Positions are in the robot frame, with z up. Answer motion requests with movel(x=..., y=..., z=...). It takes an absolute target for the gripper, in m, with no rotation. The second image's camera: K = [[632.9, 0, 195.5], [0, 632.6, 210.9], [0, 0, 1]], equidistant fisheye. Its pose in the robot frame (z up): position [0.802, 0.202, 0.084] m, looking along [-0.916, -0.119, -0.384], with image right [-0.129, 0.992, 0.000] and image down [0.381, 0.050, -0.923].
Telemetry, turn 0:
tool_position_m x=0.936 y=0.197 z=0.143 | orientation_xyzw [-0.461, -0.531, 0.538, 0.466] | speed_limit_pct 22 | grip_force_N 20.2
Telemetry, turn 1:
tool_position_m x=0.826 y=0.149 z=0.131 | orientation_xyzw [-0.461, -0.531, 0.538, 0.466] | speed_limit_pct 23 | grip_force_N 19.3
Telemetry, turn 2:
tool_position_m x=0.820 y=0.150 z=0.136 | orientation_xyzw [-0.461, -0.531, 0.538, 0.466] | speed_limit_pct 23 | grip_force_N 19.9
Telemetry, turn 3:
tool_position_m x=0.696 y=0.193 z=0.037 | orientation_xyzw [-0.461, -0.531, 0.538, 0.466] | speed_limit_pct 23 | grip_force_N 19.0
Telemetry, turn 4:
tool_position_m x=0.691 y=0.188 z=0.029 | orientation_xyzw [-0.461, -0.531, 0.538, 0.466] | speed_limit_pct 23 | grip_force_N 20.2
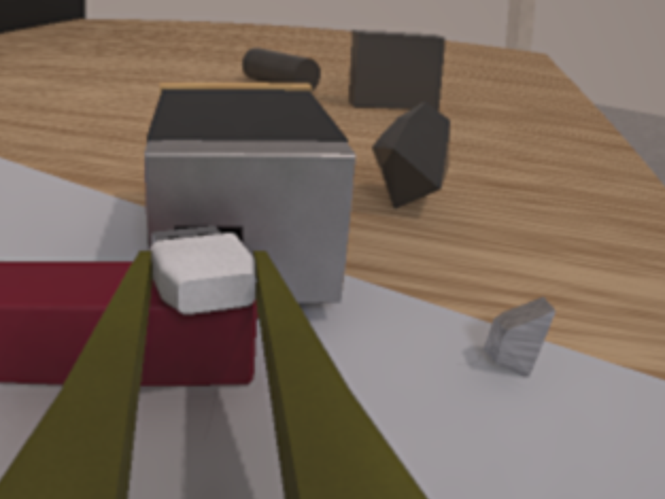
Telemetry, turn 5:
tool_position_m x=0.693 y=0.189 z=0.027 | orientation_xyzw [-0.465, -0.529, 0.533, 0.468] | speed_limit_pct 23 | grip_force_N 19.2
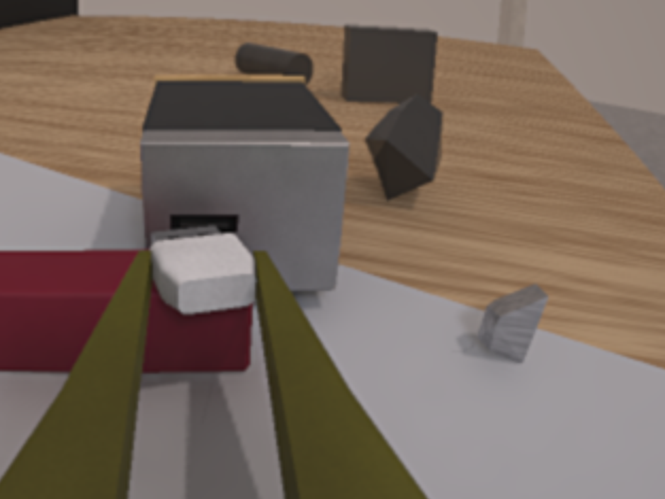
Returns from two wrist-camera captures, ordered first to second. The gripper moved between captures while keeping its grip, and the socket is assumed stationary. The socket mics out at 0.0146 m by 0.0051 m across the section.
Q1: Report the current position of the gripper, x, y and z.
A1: x=0.693 y=0.189 z=0.027
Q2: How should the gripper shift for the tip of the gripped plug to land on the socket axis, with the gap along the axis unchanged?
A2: movel(x=0.692, y=0.194, z=0.025)
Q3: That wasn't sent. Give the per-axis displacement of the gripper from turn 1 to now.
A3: x=-0.133 y=0.040 z=-0.104
